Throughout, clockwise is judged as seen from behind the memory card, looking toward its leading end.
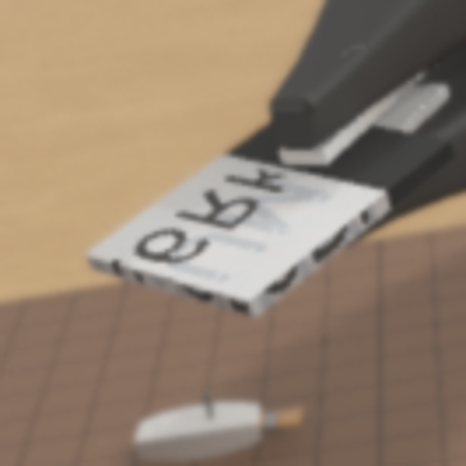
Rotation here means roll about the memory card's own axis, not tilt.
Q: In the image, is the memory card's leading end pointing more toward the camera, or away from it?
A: toward
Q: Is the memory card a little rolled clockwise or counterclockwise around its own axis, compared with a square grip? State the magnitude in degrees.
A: 5 degrees counterclockwise
